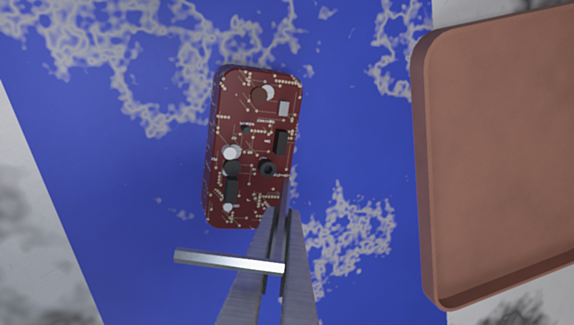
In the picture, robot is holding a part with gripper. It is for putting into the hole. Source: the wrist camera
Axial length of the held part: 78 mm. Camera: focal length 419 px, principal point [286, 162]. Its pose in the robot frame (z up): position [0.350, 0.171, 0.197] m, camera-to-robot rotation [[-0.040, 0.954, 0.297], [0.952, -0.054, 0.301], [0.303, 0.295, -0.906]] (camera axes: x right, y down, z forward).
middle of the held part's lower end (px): [286, 181]
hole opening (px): [268, 169]
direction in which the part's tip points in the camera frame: [0.03, -0.26, 0.97]
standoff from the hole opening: 5.7 mm
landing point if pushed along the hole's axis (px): [282, 177]
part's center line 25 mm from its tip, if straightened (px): [305, 203]
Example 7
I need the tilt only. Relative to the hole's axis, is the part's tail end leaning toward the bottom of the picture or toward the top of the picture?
up
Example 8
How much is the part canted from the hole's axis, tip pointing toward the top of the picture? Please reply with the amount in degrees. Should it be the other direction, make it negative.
-3
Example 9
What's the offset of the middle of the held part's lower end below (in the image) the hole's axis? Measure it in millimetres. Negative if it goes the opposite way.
4.1
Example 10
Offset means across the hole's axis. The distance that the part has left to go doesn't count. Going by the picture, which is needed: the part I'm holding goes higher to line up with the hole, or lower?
higher
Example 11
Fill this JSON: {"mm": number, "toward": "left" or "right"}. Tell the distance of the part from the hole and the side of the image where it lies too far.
{"mm": 6.6, "toward": "right"}
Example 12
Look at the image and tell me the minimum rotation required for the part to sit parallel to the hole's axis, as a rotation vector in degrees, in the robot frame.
[-20, 2, 0]
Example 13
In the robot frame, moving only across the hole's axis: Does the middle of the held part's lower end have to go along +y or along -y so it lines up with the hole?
-y
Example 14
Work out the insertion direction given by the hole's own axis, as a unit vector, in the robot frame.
[0.00, 0.00, -1.00]
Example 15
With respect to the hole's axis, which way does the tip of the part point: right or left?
right
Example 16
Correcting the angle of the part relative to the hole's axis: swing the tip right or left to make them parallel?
left
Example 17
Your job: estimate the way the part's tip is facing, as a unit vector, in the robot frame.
[0.04, 0.34, -0.94]
